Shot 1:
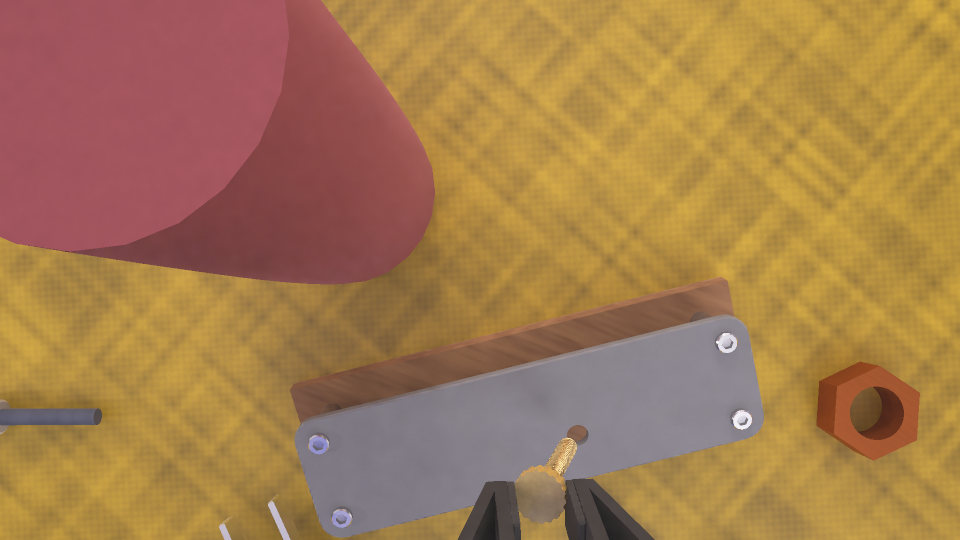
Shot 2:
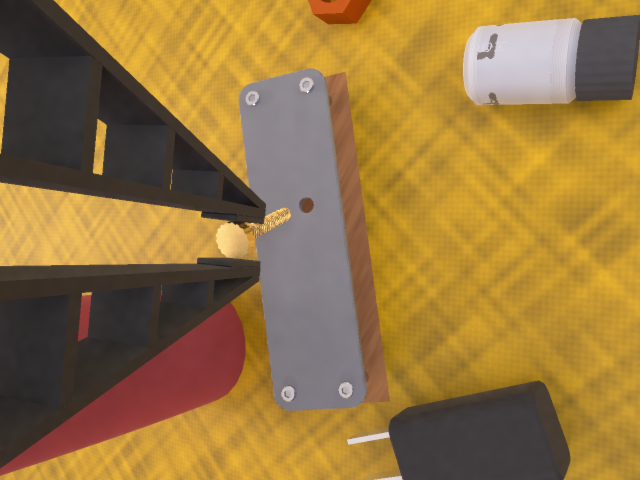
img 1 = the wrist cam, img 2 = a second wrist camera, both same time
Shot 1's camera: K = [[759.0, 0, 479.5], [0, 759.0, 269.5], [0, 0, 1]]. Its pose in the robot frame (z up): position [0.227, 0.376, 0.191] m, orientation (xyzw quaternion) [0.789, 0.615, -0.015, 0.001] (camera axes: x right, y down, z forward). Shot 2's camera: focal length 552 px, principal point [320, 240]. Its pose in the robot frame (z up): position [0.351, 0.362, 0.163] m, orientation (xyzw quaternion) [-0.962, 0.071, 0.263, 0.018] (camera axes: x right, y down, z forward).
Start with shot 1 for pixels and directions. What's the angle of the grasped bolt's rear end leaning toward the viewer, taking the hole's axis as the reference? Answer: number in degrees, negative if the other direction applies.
11.3

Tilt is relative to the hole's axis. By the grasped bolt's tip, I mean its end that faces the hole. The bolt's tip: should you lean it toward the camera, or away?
toward

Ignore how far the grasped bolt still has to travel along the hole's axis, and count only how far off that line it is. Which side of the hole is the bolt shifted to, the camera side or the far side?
The camera side, 3.2 mm.

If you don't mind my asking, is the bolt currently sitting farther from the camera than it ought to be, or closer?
closer

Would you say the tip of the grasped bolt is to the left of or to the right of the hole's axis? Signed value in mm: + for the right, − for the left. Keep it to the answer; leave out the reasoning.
-2.8

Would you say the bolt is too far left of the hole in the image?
Yes

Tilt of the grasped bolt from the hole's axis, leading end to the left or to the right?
Right

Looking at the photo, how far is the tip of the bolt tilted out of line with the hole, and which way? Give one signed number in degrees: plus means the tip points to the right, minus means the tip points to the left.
15.7°

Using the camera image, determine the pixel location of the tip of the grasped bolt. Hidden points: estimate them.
[568, 446]

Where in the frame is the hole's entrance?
[577, 435]

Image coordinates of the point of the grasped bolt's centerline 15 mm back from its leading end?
[553, 471]

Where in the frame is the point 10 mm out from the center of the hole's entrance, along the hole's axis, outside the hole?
[584, 454]

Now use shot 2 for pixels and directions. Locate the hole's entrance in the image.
[306, 205]

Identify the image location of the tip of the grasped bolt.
[285, 214]

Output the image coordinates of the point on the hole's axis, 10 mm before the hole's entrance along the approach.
[294, 202]

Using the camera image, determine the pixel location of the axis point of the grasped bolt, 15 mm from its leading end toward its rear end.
[259, 227]

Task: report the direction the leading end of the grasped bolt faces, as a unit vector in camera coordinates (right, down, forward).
[0.41, -0.28, 0.87]

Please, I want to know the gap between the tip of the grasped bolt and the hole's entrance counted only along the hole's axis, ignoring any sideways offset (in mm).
10.6 mm

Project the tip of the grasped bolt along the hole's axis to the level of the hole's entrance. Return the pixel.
[298, 216]

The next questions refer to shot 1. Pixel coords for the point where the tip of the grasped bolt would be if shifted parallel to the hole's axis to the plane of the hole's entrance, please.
[561, 426]

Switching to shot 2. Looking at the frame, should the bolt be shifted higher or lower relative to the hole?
Higher
